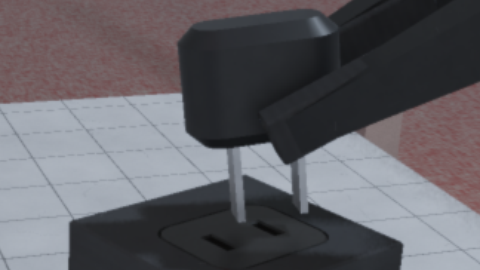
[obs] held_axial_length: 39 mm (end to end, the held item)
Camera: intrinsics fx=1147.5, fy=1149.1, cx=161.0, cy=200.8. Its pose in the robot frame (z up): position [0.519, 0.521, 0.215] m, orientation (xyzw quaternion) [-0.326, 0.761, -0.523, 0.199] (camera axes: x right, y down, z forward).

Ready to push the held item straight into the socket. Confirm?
No. Swing the held item's top 7.8° right, pivoting on its tip. Turn it 30.3° counterclockwise, as seen from its top. Shift the held item 4.8 mm left and 3.7 mm towards the camera. Then slide it straight in.

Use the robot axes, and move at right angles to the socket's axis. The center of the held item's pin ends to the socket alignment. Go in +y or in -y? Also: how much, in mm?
5.9 mm +y

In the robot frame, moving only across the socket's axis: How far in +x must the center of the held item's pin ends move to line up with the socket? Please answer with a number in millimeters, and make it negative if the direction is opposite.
1.4

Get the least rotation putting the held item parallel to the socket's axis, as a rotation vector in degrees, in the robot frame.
[4, -7, 0]

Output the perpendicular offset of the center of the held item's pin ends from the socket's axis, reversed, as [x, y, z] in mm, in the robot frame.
[1.4, 5.9, 0.0]

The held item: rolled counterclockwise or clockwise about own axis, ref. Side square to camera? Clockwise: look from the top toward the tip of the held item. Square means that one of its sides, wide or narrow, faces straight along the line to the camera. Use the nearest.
Counterclockwise

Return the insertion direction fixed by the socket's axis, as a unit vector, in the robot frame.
[0.00, 0.00, -1.00]

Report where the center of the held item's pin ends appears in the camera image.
(269,213)

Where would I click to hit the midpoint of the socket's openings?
(243,235)

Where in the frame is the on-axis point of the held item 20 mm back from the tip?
(263,117)

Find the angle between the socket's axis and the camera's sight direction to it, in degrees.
66.7

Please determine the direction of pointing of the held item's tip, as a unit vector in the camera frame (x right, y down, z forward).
[0.10, 0.93, 0.35]

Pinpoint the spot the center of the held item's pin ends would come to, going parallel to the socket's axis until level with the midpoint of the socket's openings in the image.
(268,229)
